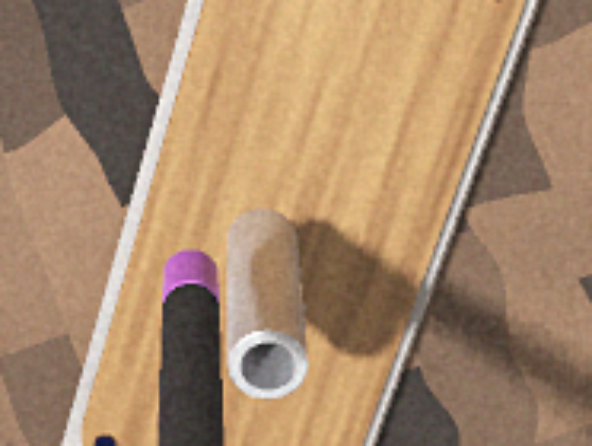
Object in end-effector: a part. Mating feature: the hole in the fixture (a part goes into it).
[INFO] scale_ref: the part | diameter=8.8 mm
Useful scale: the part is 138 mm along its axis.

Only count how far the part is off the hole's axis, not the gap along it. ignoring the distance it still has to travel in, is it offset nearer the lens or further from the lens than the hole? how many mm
nearer the lens, 21.6 mm

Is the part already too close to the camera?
Yes

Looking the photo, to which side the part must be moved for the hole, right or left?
Right

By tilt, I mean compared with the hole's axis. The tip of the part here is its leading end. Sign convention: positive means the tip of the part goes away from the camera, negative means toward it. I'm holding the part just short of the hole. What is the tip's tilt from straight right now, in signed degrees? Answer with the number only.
4

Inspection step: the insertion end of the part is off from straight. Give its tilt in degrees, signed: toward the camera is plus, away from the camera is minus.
-4°

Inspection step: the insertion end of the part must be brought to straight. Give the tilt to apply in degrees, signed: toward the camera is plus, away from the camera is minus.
4°
